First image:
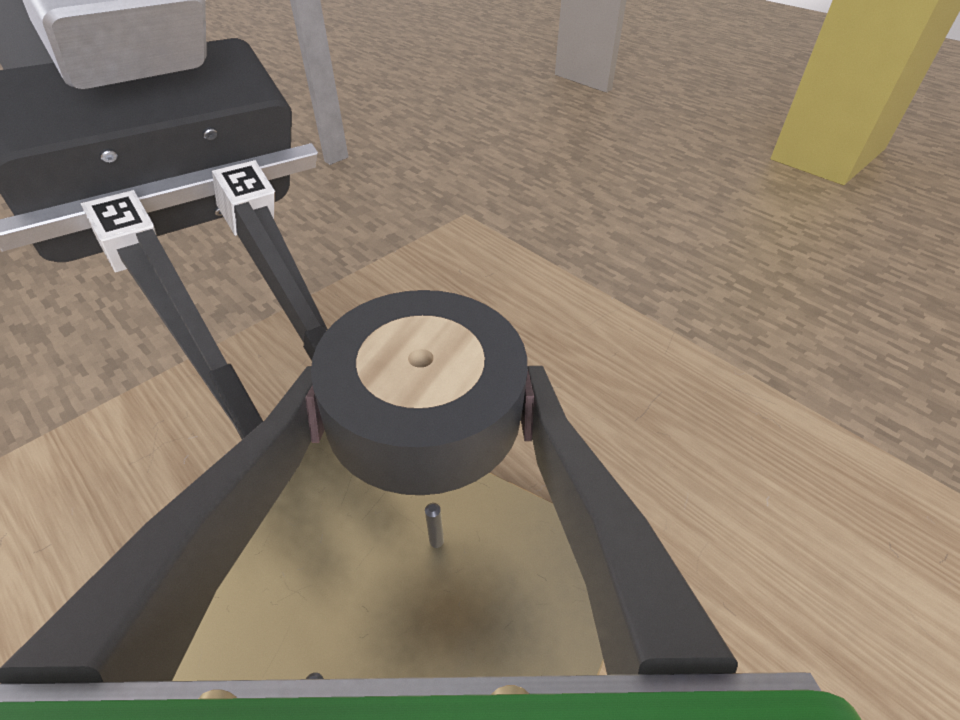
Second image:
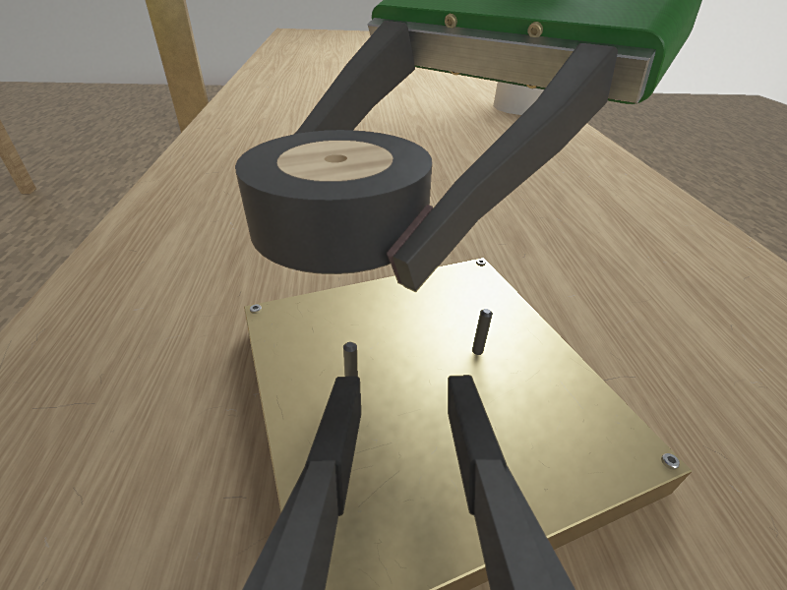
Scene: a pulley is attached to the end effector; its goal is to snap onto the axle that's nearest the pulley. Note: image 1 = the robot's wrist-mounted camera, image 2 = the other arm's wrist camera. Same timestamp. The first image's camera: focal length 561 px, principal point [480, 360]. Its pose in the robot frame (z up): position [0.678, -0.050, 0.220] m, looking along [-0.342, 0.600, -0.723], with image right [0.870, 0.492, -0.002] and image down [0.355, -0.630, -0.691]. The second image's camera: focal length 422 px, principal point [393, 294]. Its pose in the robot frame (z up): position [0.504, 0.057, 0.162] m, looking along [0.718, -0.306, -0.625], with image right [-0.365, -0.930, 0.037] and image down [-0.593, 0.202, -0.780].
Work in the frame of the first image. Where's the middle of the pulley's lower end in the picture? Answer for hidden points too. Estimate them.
[424, 411]
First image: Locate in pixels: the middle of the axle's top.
[432, 508]
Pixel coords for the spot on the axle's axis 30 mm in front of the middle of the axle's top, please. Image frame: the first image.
[426, 458]
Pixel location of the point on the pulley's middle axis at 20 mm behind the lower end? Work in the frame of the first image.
[421, 361]
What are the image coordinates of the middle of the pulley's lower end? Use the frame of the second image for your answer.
[340, 226]
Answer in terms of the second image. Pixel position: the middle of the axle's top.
[350, 344]
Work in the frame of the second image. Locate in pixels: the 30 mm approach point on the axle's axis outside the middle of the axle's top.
[347, 282]
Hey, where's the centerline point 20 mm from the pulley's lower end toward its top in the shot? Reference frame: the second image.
[336, 162]
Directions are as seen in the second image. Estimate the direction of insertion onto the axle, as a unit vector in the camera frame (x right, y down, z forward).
[-0.04, 0.78, 0.63]
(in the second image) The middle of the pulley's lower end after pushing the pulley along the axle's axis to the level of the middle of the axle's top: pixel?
[346, 344]
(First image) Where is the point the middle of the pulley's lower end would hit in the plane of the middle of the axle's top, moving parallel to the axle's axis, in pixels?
[435, 505]
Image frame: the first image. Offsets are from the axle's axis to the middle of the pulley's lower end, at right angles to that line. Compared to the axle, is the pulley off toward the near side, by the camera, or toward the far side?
Toward the far side, 0.9 mm.
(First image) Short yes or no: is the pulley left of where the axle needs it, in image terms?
No
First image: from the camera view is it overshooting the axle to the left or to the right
to the right
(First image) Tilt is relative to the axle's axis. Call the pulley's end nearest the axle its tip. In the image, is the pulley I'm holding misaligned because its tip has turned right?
No
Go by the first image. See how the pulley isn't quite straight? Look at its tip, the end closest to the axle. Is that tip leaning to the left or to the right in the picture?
Left
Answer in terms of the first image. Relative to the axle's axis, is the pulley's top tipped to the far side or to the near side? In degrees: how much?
0 deg
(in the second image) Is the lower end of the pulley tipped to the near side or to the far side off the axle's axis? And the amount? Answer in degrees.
Near side, 1 deg
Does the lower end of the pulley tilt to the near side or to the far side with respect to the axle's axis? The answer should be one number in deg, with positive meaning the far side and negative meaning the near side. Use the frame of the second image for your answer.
-1
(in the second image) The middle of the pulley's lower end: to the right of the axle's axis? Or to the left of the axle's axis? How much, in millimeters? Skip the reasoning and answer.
Left, 1.4 mm
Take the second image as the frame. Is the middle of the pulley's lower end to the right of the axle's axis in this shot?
No
